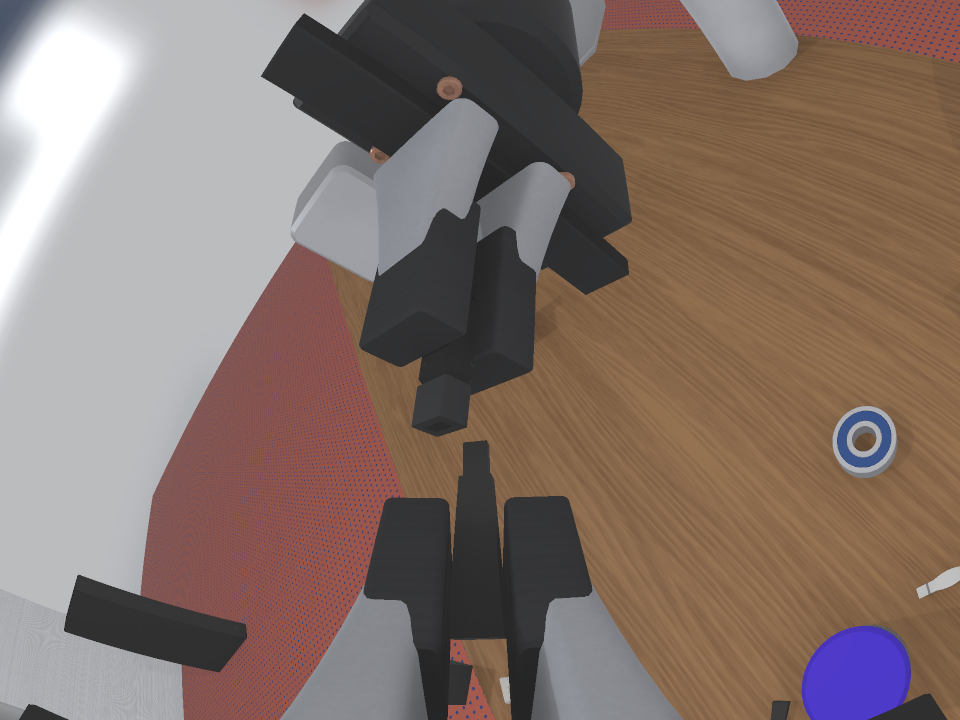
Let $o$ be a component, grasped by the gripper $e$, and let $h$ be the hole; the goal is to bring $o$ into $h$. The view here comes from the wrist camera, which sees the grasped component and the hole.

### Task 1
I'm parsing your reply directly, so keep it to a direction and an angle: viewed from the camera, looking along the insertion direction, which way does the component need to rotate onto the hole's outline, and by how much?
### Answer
counterclockwise 36°
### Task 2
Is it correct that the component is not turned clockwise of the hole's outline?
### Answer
No
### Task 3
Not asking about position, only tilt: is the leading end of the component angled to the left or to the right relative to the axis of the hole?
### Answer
Left
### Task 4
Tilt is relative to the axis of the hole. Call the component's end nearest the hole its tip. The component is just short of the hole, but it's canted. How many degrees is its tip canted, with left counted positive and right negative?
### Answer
+5°
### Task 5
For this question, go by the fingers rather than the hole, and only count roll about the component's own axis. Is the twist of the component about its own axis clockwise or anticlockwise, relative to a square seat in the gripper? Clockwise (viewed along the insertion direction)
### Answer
Anticlockwise
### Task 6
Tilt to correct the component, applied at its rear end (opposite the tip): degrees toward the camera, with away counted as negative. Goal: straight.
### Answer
-5°
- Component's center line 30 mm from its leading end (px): (478, 630)
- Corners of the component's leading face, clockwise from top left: (462, 442), (487, 439), (489, 444), (465, 446)
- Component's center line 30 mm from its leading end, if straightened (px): (458, 630)
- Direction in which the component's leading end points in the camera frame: [-0.01, -0.83, 0.56]
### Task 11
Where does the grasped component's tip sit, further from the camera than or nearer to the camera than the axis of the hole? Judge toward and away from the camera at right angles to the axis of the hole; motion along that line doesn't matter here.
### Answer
Further
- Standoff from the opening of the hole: 0.4 mm
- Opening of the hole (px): (438, 426)
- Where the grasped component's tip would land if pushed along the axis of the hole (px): (476, 441)
